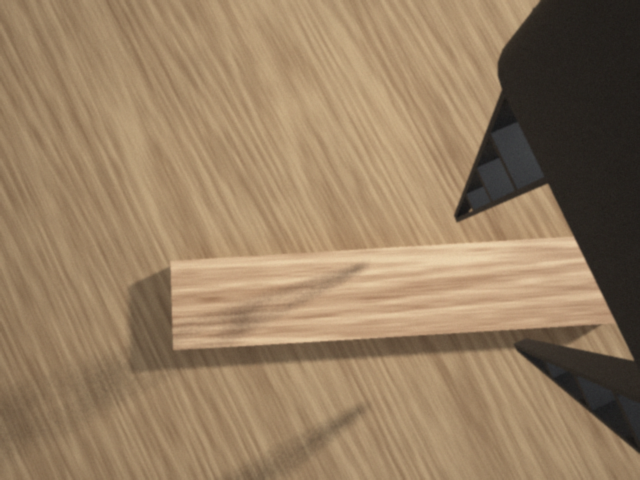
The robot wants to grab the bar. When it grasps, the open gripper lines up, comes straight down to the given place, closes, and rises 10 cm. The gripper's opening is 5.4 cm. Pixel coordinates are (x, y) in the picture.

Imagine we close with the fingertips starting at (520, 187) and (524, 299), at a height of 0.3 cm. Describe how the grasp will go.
A finger hits the bar on the way in.
